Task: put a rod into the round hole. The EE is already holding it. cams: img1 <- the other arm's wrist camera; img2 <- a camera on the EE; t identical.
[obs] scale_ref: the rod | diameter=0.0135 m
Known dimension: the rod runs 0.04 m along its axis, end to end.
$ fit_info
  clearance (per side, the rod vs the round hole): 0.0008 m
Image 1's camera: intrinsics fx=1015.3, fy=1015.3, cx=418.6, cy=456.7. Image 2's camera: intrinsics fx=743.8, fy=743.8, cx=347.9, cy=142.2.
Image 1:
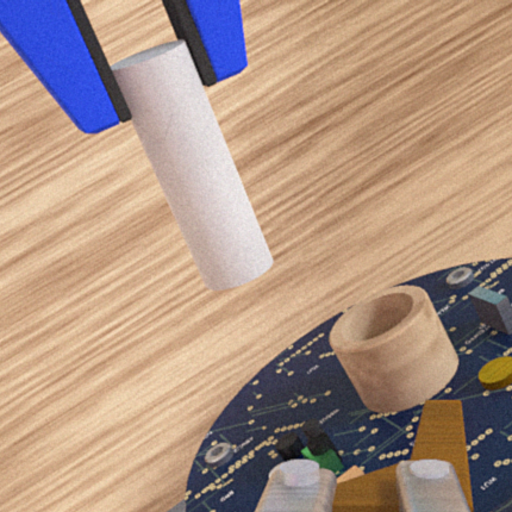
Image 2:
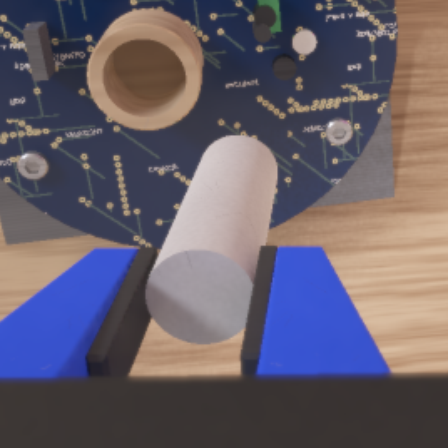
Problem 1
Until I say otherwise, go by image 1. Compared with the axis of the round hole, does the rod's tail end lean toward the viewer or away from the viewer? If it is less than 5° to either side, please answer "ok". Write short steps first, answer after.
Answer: If it were straight, the rod would be seen about 70° from end-on
It's seen about 71° from end-on
Its tail end leans 71 - 70 = 1° away from the viewer, so its tip points toward the viewer
Answer: ok

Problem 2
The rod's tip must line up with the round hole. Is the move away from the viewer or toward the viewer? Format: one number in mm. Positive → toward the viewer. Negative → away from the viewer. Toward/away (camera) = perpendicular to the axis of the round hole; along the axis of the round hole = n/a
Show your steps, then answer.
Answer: Image 1: tip at (239, 272), round hole at (377, 316)
Image 2: tip at (239, 171), round hole at (144, 78)
Let g be the gap along the axis, d the offset away from image 1's camera, and s the offset to the right in image 1
s ≈ -18.5 mm
In image 1 it looks 19.2 mm out along the axis: 0.9 g + 0.43 d + 0.02 s = 19.2
In image 2 it looks 9.9 mm out along the axis: 0.28 g + 0.94 d + 0.2 s = 9.9
Solving: g = 17.3 mm, d = 9.3 mm
Answer: 9.3

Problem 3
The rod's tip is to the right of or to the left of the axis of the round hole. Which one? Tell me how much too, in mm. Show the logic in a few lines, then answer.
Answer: Tip at (239, 272), round hole at (377, 316)
Gap along the axis ≈ 17.4 mm
Pushed straight in, it lands at (283, 346)
Its miss has a component of 95.8 px to the left
Scale that way ≈ 5.19 px/mm
Offset = 95.8 / 5.19 = 18.5 mm
Answer: 18.5 mm left

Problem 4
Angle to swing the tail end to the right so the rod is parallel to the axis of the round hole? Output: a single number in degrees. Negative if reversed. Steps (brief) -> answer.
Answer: Tip at (239, 272)
30 mm back along its center line: (172, 115)
If it were straight, that would be at (150, 127)
The difference has a component of 24.0 px to the right
At about 5.85 px/mm, that's 24.0 / 5.85 = 4.1 mm
Its tail end leans asin(4.1 / 30) = 8° that way, so its tip points to the left
Answer: -8
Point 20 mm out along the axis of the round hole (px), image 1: (329, 226)
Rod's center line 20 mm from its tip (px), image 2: (223, 223)
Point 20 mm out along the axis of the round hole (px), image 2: (133, 112)
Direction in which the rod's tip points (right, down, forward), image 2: [-0.02, -0.35, 0.94]
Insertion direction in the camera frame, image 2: [-0.16, -0.35, 0.92]
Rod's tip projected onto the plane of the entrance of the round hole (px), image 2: (236, 137)
